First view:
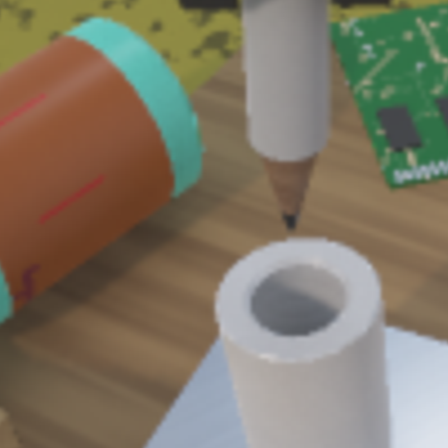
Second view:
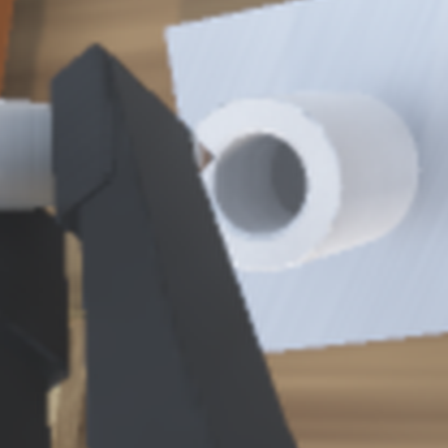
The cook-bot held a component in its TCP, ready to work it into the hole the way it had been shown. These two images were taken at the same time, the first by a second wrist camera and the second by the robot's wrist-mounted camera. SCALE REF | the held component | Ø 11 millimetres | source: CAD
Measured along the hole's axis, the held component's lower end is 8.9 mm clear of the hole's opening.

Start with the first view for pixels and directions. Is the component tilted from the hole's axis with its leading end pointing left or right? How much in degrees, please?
5 degrees left
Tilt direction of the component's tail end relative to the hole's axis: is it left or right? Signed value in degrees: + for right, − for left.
5
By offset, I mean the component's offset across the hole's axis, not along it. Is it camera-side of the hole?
No.
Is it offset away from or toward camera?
Away
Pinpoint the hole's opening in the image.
(297, 295)
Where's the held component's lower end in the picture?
(291, 229)
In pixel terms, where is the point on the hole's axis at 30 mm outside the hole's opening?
(273, 141)
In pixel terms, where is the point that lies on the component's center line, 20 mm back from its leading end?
(288, 122)
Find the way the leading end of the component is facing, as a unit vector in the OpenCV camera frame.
[0.00, 0.67, 0.74]
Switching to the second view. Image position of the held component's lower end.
(210, 157)
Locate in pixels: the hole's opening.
(257, 184)
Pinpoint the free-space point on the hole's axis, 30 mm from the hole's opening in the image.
(162, 200)
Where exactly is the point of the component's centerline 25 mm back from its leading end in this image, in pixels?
(138, 156)
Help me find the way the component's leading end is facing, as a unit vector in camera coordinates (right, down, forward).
[0.46, 0.04, 0.89]
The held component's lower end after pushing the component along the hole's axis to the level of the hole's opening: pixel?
(237, 154)
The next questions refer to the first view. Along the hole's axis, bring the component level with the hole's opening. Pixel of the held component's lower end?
(297, 270)
